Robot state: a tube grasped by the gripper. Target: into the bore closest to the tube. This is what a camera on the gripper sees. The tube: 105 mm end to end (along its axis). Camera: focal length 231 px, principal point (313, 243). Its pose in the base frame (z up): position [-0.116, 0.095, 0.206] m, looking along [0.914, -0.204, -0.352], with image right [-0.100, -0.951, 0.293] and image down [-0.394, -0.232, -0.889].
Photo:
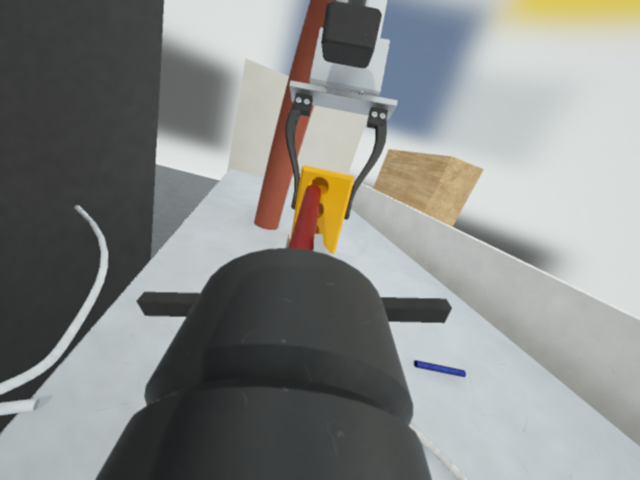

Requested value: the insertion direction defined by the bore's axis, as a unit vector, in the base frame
[0.98, -0.19, 0.07]
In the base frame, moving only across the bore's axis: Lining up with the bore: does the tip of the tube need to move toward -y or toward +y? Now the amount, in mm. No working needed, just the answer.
3.3 mm -y
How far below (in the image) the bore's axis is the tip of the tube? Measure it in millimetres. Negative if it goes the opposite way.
3.8
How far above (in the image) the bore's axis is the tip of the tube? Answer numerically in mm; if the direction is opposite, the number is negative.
-3.8
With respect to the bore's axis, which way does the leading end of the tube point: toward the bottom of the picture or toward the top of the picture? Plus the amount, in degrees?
9° up
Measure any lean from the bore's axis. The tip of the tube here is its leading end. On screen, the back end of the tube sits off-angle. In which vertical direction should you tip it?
Up
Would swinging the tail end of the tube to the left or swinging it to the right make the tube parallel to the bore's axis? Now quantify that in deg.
2° left
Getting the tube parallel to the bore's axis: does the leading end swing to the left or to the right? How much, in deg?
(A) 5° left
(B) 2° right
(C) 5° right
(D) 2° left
B
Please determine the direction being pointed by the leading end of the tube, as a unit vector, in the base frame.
[0.97, -0.12, 0.21]
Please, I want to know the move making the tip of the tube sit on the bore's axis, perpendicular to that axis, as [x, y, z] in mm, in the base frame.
[-1.0, -3.3, 5.0]
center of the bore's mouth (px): (319, 186)
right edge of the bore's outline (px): (328, 187)
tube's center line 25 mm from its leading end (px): (310, 203)
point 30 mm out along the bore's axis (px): (315, 193)
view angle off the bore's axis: 11°
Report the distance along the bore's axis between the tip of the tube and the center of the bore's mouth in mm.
Hard to tell when looking along the axis: roughly 0 to 11 mm. A look from the side would settle it.
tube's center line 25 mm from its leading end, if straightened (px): (309, 198)
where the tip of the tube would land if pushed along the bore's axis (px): (313, 191)
